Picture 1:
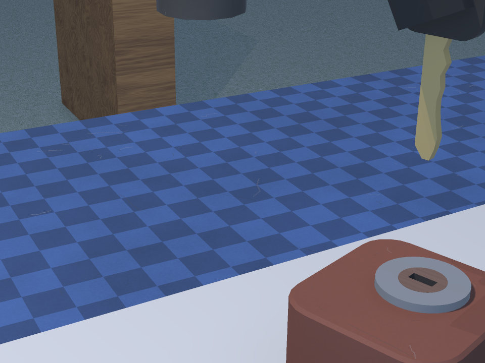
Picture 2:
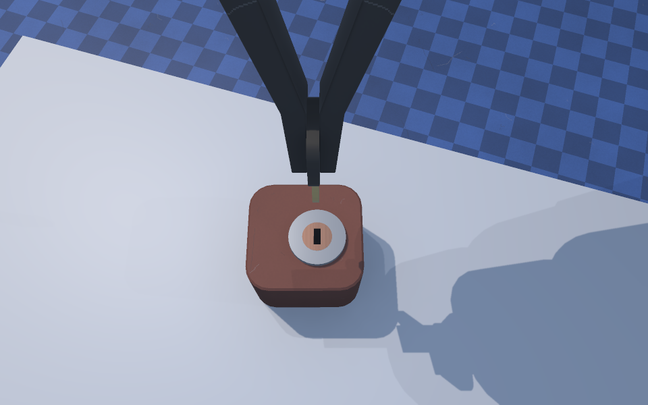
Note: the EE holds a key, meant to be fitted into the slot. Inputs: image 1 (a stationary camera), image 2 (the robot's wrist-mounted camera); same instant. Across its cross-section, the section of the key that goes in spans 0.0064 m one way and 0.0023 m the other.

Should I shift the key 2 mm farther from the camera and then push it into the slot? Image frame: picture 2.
No. That move goes the wrong way. Move the key 2 mm closer to the camera. Then push it straight in.
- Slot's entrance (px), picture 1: (422, 279)
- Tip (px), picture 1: (427, 158)
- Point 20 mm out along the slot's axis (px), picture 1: (431, 208)
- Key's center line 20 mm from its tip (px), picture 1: (436, 77)
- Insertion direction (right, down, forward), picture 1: [-0.01, 0.91, 0.41]
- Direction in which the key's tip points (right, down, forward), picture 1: [-0.01, 0.91, 0.41]
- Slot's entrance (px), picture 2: (317, 236)
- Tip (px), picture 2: (315, 199)
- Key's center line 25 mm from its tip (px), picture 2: (314, 167)
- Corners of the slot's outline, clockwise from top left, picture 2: (313, 228), (320, 228), (320, 244), (313, 244)
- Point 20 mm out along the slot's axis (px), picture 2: (316, 218)
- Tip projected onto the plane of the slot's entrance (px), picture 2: (317, 230)
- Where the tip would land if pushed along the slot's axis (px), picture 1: (414, 276)
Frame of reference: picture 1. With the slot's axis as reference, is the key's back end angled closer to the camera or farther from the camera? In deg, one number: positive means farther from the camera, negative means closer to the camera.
0.0
